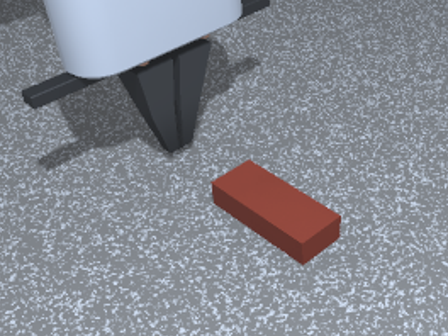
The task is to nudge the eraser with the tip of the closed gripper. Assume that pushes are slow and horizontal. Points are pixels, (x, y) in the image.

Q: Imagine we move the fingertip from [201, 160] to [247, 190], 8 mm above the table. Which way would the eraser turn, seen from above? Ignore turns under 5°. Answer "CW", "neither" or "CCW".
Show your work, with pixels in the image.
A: In the image, it goes mostly right.
The center of mass is at [274, 209].
The push's line passes through the center of mass.
Pushing right, through the center of mass, slides it with almost no turn.
Answer: neither
